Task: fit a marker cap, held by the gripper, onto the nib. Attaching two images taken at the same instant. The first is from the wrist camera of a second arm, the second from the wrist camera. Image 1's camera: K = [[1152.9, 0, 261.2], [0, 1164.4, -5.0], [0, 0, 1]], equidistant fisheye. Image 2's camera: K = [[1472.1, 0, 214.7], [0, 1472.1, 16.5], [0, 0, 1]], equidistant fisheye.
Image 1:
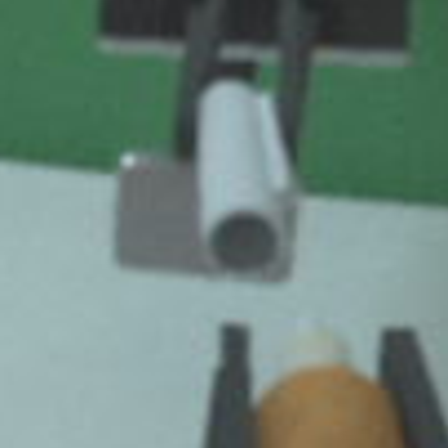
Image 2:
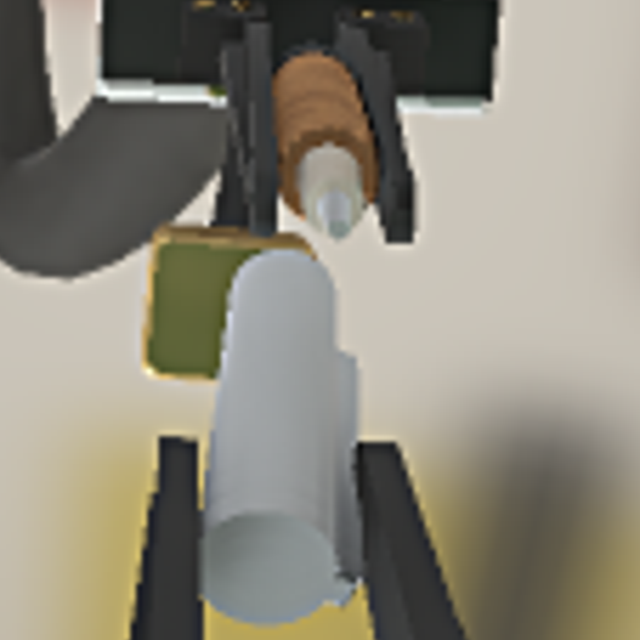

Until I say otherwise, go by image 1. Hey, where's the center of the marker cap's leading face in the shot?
x=244, y=244

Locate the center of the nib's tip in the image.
x=308, y=322

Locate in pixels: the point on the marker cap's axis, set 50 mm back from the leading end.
x=230, y=114

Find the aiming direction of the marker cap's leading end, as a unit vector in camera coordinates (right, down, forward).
[0.07, 0.28, -0.96]

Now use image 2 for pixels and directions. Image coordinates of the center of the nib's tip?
x=339, y=230

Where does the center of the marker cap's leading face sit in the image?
x=283, y=296

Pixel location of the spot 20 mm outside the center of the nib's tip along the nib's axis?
x=349, y=285

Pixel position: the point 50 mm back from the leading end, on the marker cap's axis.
x=265, y=562

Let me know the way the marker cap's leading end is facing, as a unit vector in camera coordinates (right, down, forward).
[0.07, -0.27, 0.96]

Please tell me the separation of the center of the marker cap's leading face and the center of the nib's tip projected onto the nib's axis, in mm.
25.3 mm

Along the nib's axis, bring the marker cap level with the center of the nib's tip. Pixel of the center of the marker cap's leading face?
x=278, y=225

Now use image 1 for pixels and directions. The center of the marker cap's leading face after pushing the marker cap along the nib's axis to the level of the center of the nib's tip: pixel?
x=245, y=323

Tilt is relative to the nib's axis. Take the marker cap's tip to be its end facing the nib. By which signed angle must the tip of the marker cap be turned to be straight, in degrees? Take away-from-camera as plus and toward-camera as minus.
-6°

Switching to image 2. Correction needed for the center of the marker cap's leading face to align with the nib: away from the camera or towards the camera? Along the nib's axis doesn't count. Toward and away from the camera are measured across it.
Away

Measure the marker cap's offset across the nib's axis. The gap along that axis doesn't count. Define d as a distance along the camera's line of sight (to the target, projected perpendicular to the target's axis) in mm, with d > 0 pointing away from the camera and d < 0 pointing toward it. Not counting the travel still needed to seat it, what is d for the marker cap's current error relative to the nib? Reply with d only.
-1.8
